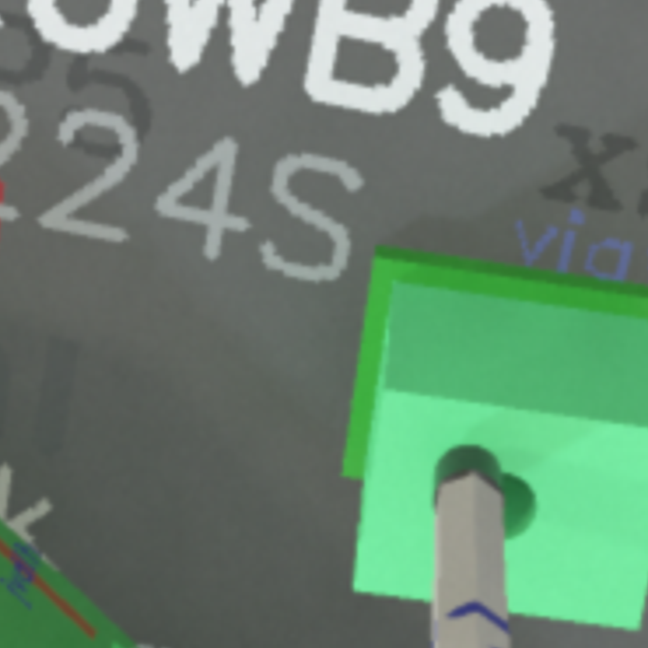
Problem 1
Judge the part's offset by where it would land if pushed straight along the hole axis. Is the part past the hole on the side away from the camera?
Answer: No
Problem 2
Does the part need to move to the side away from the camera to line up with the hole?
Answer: Yes
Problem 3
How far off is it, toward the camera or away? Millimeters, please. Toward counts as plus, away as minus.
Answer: +5 mm
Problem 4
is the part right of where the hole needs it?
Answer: no
